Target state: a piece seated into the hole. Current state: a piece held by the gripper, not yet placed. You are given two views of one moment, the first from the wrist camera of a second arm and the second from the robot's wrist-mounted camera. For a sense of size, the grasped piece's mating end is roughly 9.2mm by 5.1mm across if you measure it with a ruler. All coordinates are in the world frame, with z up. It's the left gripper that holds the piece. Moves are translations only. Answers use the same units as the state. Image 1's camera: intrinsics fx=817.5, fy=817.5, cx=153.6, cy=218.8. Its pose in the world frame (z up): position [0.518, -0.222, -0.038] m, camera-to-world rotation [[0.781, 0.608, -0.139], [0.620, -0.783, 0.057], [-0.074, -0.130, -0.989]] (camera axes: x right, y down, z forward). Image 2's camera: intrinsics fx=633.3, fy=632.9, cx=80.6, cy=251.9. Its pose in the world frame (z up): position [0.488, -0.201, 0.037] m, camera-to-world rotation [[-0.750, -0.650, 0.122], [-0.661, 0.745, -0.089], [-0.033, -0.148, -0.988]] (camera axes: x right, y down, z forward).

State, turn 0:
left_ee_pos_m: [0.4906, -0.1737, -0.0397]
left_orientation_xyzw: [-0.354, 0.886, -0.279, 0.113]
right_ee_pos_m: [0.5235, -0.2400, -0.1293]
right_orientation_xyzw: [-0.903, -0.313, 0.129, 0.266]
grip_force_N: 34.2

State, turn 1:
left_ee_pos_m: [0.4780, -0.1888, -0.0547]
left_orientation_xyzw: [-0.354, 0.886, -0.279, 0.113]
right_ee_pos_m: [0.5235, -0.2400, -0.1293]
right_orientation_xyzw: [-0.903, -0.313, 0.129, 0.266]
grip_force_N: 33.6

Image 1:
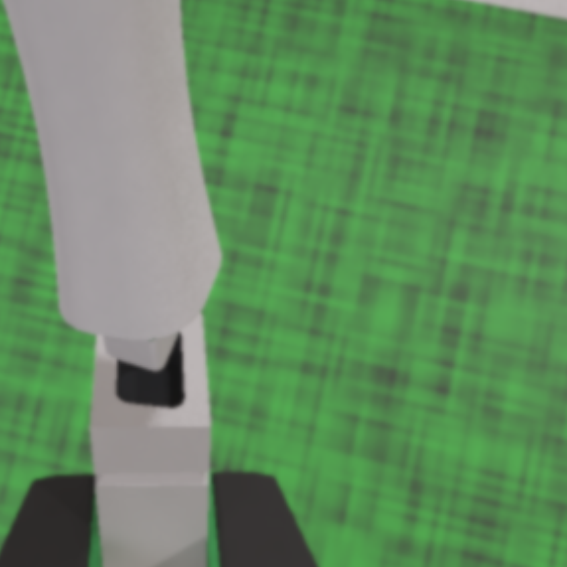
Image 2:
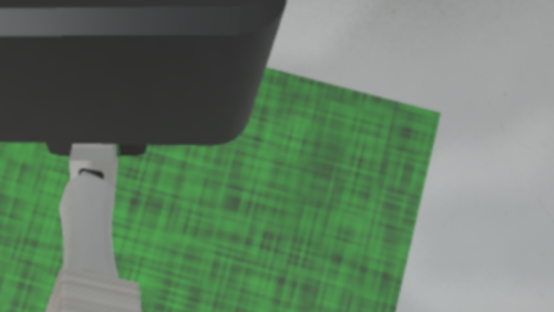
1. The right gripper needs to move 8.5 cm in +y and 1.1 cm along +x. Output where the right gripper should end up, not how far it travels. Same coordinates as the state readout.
[0.5345, -0.1550, -0.1293]
